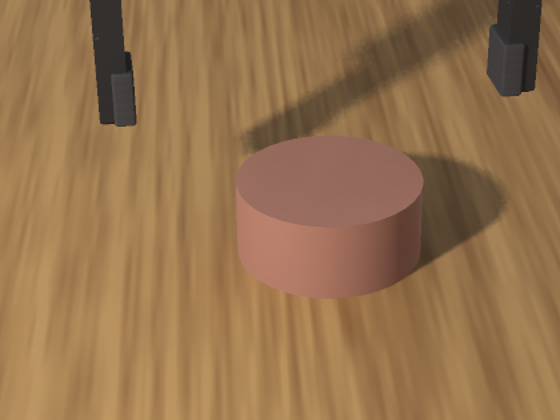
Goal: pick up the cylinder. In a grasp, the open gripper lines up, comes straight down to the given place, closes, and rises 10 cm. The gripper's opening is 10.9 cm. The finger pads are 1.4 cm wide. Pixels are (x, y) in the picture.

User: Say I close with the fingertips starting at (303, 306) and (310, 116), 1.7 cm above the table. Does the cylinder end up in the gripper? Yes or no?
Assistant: Yes
